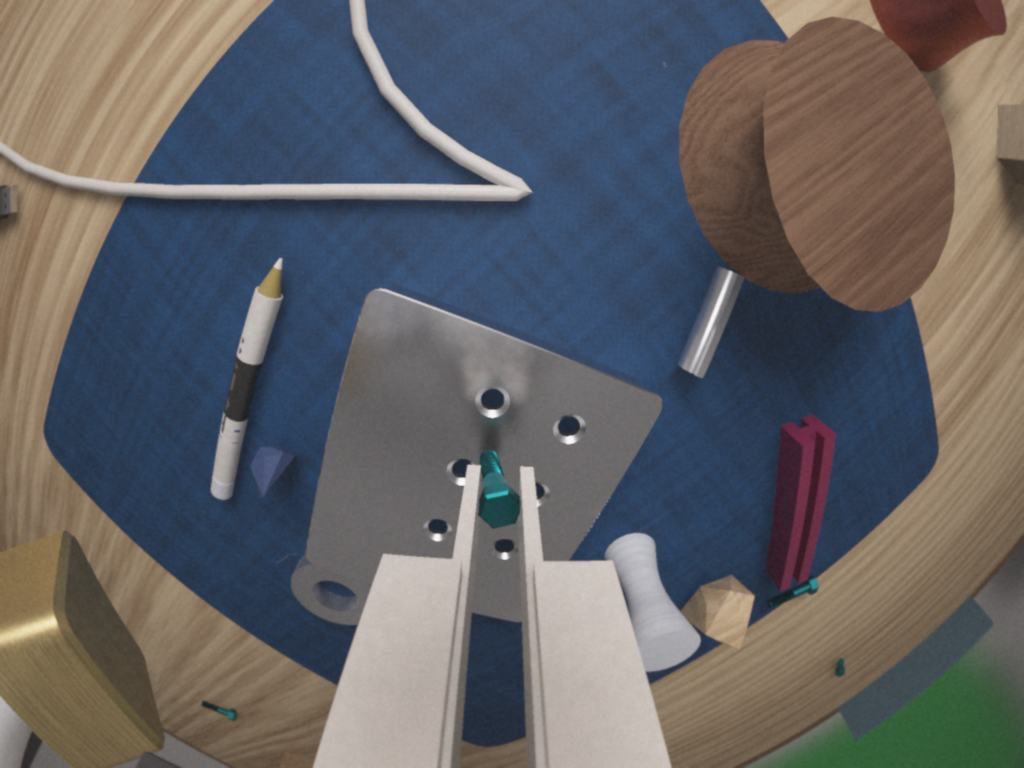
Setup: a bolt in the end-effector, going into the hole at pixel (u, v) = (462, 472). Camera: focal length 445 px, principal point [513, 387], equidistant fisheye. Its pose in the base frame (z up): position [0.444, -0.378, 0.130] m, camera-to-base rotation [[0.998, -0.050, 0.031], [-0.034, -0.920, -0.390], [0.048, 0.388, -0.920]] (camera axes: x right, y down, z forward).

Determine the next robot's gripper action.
Swing the bolt's back end 4° left and 9° away from the camera, pivoting on its tip. Shift the bolt 7.8 mm left and 5.5 mm away from the camera. Then guide it straight in.

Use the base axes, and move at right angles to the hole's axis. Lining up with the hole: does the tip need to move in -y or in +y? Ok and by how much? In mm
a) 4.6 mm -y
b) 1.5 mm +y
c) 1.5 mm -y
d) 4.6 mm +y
a

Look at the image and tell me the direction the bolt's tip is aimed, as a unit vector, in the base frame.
[-0.09, -0.14, -0.99]

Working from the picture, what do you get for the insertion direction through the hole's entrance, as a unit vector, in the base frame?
[0.00, 0.00, -1.00]

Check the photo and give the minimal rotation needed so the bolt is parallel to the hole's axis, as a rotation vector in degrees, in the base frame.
[8, -5, 0]
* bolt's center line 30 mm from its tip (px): [500, 509]
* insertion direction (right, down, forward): [-0.05, -0.39, 0.92]
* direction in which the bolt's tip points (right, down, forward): [-0.14, -0.25, 0.96]

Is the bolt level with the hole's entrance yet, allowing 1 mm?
yes
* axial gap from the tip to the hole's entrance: 0.6 mm
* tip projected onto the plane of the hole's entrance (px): [489, 457]
